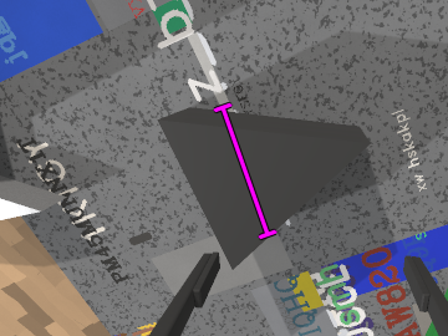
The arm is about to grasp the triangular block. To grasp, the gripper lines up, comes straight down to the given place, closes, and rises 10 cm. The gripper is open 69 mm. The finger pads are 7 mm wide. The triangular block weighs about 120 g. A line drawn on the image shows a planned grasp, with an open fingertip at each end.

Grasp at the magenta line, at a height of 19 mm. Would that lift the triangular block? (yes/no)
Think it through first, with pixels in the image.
Open fingertips: [222, 107] and [267, 234]
Way in: clear.
The fingers overlap it by 23 mm from their tips.
Width at the pads: 61 mm
Once gripped, the pads press on it about 25° from head-on.
Weight: about 120 g
Center of mass: [259, 169], 8 mm horizontally from the middle of where it's gripped
The pads can hold that.
Answer: yes
